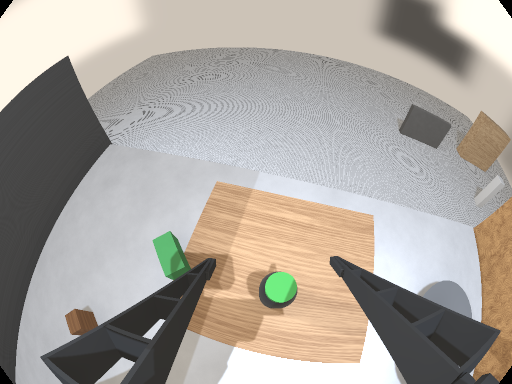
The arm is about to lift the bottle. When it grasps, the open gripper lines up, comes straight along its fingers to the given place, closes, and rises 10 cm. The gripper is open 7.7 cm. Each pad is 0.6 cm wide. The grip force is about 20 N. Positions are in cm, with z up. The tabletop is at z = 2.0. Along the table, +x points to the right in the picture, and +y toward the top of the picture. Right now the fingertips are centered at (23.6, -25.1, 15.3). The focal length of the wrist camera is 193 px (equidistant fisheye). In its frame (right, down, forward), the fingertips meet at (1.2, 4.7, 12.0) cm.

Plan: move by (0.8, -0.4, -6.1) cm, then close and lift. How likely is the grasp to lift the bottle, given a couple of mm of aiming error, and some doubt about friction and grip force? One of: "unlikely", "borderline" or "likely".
likely

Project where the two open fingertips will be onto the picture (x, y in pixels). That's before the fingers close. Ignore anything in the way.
(237, 281) and (317, 279)

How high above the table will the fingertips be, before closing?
7.1 cm
